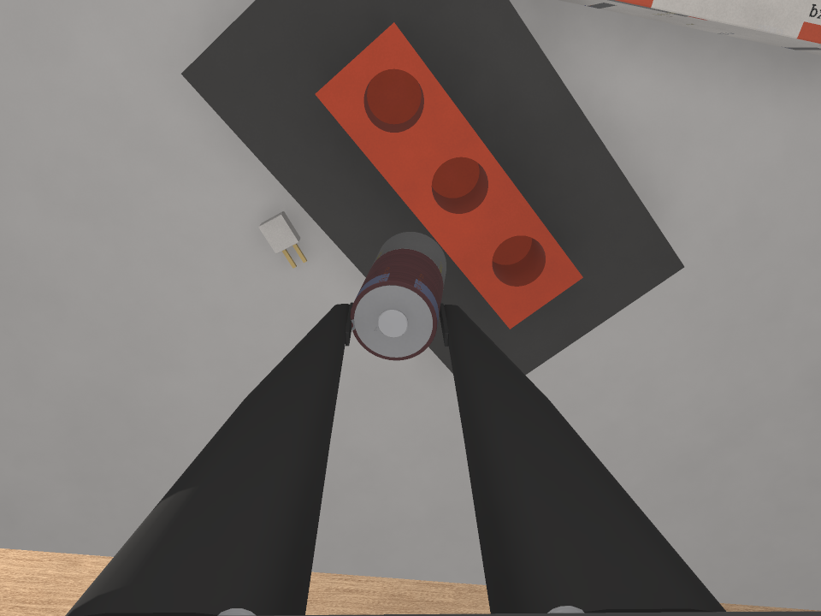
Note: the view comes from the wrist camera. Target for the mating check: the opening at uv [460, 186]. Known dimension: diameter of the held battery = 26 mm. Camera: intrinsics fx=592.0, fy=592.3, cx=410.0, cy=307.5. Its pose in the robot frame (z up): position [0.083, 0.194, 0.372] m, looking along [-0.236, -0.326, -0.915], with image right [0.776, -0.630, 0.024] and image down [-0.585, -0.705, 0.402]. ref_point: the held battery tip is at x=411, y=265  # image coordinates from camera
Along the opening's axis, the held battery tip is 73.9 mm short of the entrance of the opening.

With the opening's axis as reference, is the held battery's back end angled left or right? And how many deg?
8° left

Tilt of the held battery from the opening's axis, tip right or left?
right

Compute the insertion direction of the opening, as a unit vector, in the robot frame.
[0.00, 0.00, -1.00]

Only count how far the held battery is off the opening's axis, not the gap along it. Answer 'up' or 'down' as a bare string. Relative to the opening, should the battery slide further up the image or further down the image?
up

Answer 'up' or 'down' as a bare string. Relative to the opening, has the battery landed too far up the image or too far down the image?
down

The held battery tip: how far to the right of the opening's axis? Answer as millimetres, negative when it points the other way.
-25

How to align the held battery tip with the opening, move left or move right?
right

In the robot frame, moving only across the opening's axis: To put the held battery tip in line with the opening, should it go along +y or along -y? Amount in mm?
5 mm -y

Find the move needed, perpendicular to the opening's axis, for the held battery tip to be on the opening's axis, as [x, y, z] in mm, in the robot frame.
[27.9, -5.3, 0.0]

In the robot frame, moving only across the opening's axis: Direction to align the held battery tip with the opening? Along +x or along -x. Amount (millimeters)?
28 mm +x

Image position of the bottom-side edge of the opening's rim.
x=459, y=213

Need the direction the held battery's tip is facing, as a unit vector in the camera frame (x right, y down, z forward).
[0.11, -0.40, 0.91]

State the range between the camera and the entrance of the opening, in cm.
28.9 cm

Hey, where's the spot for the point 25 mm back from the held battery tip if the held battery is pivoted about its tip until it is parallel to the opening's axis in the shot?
x=413, y=290

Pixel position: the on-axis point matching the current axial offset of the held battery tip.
x=480, y=229

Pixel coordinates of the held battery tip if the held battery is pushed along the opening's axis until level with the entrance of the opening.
x=407, y=214
